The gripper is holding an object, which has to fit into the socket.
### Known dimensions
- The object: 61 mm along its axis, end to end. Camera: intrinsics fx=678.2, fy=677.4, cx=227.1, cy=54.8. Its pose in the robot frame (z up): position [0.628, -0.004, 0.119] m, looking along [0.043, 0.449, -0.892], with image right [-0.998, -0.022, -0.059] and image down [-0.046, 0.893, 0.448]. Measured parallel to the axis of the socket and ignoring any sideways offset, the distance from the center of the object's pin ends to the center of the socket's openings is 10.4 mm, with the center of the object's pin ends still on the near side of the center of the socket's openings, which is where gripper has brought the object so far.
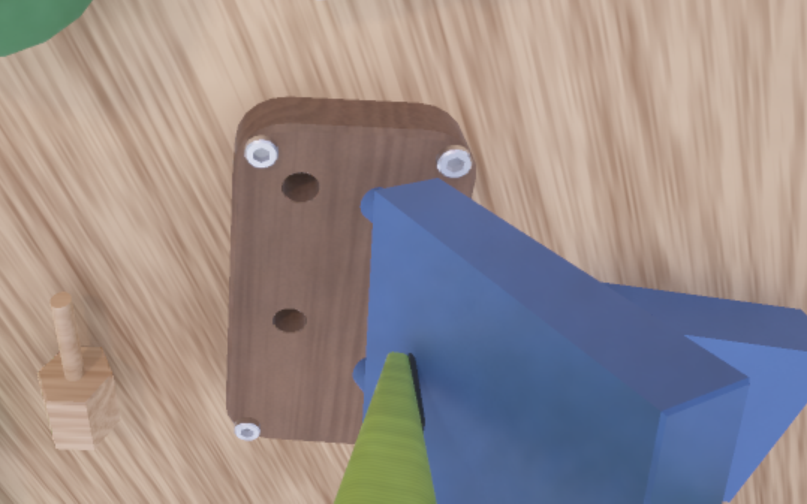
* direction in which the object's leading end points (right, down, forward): [-0.35, -0.24, 0.90]
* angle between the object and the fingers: 30°

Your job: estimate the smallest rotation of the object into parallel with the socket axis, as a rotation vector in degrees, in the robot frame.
[-12, 24, 0]

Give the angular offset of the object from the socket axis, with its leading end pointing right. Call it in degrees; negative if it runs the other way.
-25

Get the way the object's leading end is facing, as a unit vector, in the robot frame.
[0.40, 0.20, -0.89]
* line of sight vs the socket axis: 43°
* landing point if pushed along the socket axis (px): (362, 249)

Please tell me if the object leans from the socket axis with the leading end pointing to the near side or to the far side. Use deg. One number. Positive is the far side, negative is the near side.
+8

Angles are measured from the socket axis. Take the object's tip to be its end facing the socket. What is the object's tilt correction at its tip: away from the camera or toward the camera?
The tip needs 8° toward the camera.

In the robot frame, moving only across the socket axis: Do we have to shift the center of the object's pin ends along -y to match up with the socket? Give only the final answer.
no
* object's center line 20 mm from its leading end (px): (434, 354)

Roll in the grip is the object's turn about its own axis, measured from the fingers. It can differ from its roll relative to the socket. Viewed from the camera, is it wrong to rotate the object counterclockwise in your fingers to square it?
Yes

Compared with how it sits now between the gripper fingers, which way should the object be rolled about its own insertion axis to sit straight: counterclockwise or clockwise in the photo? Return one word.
clockwise
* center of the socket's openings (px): (295, 258)
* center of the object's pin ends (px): (369, 288)

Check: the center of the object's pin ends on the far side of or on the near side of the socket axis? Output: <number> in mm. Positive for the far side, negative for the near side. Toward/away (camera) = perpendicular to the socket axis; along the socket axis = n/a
-1.1
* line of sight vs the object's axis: 46°
